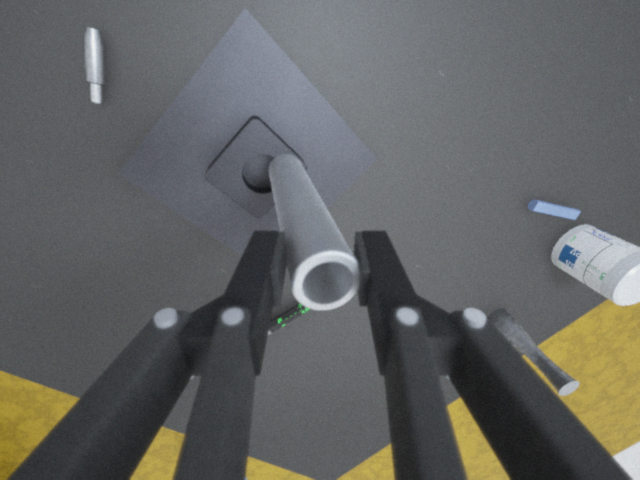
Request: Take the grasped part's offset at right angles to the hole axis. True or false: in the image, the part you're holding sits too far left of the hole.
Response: False

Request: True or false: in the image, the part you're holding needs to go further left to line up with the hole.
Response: True

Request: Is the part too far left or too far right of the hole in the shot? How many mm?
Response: Right, 15 mm
